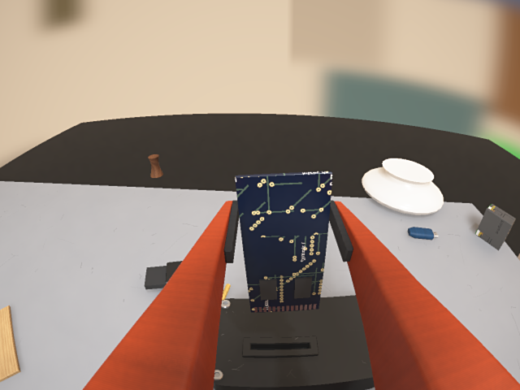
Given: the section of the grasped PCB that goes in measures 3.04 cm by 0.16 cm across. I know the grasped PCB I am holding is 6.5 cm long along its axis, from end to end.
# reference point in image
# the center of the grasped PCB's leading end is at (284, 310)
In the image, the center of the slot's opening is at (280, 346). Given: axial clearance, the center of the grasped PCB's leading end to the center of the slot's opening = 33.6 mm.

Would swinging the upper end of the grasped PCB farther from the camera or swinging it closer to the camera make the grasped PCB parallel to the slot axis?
closer

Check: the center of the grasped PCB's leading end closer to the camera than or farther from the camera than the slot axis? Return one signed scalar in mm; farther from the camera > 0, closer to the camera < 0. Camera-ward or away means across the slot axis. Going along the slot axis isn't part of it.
1.6

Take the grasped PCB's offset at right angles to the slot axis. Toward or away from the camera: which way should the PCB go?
Toward the camera
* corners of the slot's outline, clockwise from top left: (250, 343), (309, 342), (310, 347), (250, 349)
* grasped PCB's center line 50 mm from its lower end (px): (284, 215)
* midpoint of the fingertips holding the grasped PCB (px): (283, 206)
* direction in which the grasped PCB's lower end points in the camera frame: [0.06, 0.89, 0.44]
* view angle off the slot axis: 27.0°
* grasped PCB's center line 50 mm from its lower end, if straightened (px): (294, 220)
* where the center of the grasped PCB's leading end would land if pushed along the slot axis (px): (280, 343)
